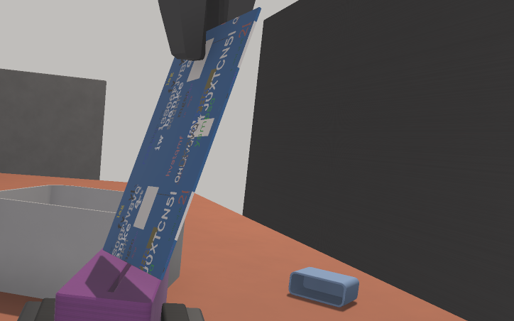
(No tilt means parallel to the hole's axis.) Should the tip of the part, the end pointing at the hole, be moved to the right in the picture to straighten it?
Yes

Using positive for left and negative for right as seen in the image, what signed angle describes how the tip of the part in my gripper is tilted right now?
16°

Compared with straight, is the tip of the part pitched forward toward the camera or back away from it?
The tip is pitched forward toward the camera.

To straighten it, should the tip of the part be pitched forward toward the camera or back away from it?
The tip should be pitched back away from the camera.

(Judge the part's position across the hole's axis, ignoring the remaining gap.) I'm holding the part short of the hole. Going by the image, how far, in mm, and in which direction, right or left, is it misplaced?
0.7 mm, right

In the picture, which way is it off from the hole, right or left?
right

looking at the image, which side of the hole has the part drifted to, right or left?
right

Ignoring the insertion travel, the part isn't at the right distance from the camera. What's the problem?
It's too close to the camera.

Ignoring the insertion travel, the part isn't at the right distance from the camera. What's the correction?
Move it farther from the camera.

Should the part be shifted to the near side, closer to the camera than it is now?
No
